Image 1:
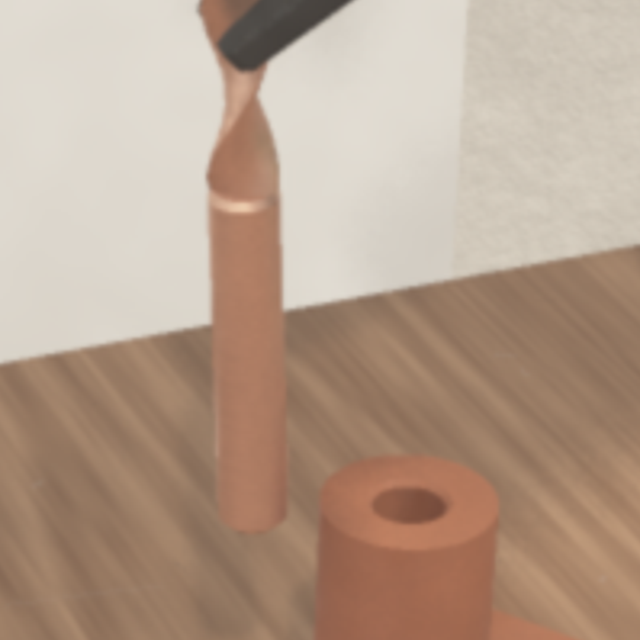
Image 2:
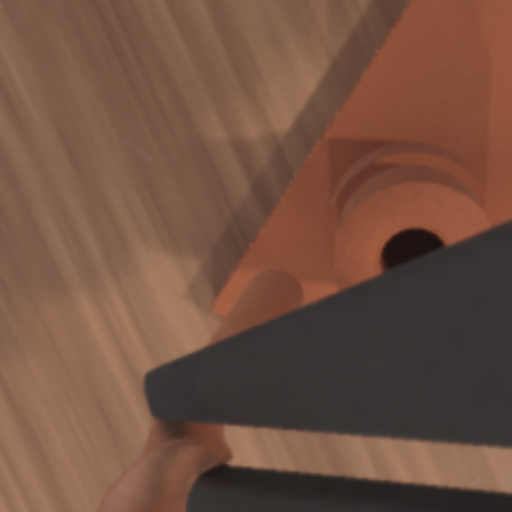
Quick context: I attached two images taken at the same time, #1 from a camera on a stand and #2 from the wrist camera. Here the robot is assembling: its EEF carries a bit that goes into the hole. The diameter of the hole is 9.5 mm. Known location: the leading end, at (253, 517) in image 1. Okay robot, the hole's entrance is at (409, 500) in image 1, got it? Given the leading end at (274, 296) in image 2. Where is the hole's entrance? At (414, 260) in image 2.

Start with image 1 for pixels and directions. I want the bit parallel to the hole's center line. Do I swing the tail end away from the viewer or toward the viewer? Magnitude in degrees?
away, 2 degrees
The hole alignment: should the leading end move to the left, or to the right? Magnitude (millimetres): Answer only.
right, 19.6 mm
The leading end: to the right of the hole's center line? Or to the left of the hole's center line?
left
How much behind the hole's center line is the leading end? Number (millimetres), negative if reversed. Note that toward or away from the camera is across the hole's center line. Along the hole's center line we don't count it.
-5.9
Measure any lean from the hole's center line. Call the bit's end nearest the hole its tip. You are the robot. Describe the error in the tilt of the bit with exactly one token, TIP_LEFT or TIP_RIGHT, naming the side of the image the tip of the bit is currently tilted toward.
TIP_RIGHT
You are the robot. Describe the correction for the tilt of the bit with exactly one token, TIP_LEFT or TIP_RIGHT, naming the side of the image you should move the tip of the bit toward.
TIP_LEFT
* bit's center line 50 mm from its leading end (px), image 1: (242, 165)
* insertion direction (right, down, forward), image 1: [-0.06, 0.90, 0.43]
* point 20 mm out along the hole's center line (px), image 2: (418, 285)
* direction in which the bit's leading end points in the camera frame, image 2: [0.36, -0.27, 0.89]
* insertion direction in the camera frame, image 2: [0.31, -0.24, 0.92]
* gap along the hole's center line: 0.4 mm
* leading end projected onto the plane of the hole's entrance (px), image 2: (274, 296)
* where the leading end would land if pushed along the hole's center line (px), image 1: (253, 520)
